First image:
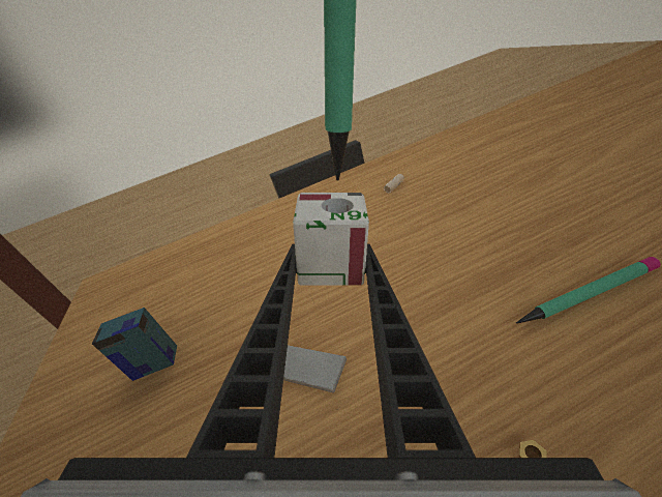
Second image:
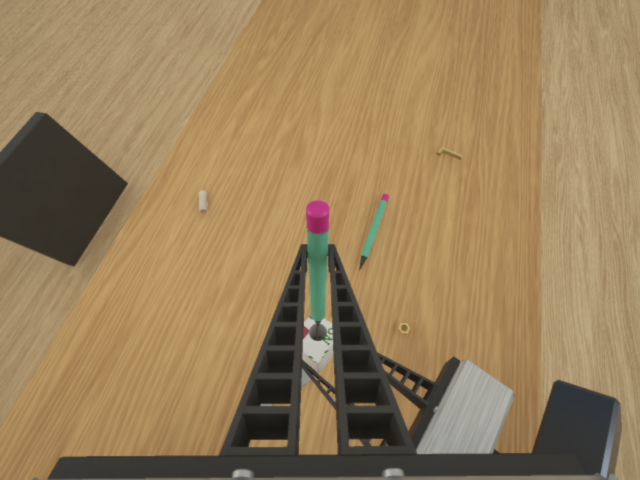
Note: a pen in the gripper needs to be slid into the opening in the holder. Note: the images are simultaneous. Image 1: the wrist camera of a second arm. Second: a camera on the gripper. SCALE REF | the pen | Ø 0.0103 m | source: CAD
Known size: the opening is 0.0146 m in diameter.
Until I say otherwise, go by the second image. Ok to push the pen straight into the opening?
Yes. It's lined up and straight, so guide it straight in.
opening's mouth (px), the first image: (337, 205)
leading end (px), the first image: (337, 180)
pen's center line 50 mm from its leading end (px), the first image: (339, 40)
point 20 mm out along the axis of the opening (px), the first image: (337, 161)
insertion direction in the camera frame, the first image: [0.00, 0.82, 0.58]
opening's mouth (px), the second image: (317, 332)
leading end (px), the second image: (317, 326)
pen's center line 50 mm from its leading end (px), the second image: (317, 294)
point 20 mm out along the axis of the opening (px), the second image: (317, 321)
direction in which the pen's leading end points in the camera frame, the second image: [0.00, 0.62, 0.79]
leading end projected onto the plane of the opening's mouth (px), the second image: (317, 332)
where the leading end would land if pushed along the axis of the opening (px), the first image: (337, 205)

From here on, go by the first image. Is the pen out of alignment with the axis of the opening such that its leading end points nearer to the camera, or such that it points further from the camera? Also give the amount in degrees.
0°

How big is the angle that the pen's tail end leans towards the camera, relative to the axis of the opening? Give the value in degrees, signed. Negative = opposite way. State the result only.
0
